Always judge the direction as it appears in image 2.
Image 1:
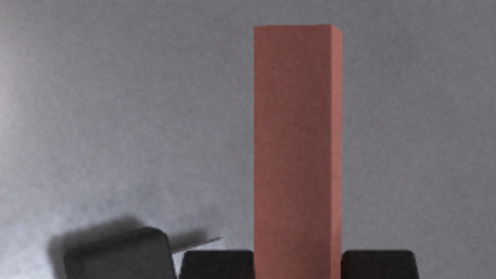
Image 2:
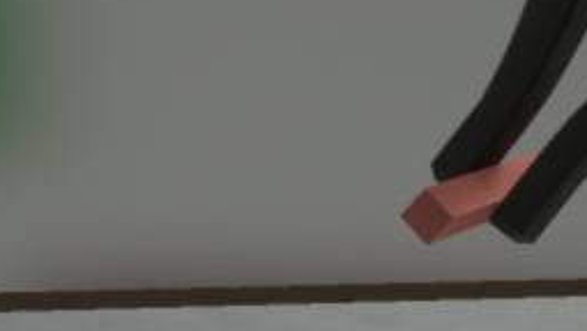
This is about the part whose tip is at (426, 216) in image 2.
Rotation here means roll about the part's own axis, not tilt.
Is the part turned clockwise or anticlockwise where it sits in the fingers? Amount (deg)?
Clockwise, 10°
